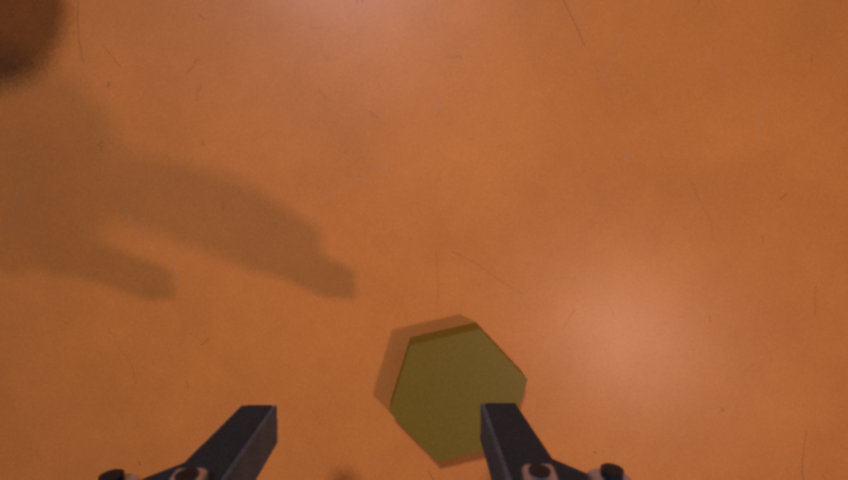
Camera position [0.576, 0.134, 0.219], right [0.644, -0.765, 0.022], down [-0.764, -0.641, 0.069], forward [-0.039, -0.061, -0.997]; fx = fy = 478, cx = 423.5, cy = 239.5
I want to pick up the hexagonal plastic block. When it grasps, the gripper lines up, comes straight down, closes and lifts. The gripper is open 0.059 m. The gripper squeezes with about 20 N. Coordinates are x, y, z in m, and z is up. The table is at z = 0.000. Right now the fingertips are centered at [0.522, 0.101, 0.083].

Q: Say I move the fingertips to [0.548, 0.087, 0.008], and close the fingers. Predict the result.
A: A finger catches its edge, and pushes it aside.

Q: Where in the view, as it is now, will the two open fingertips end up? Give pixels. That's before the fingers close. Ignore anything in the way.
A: [385, 322] and [516, 322]

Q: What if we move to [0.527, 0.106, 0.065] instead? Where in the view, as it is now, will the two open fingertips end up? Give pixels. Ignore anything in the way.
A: [290, 374] and [470, 373]

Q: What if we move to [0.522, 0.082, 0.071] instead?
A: [334, 442] and [519, 440]
